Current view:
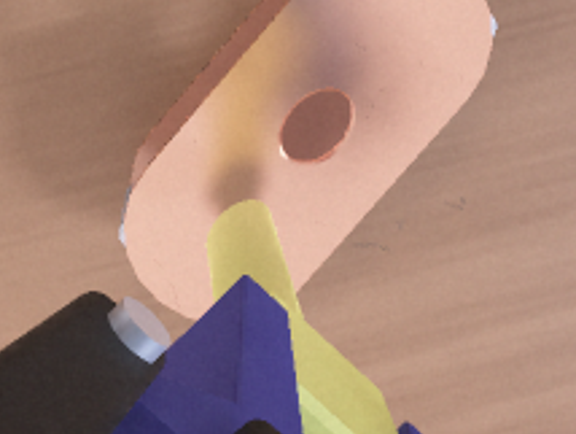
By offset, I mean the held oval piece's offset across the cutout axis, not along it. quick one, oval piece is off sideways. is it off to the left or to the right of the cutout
to the left
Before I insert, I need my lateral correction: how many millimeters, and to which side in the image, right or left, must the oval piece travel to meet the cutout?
13.6 mm, right
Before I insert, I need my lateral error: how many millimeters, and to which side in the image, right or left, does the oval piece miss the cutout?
13.6 mm, left
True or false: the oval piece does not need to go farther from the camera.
True
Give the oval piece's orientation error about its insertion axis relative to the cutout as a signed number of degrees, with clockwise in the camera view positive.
4°
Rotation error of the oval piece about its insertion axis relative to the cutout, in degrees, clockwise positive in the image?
+4
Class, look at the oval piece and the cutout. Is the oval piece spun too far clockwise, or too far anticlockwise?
clockwise
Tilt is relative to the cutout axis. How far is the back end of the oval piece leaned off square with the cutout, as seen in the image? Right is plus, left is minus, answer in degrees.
3°
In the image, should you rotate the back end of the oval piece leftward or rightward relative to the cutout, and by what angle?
Leftward, 3°
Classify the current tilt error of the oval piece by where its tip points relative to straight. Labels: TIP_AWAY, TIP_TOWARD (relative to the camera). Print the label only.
TIP_AWAY
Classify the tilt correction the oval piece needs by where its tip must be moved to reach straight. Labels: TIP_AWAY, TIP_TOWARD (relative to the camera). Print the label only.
TIP_TOWARD
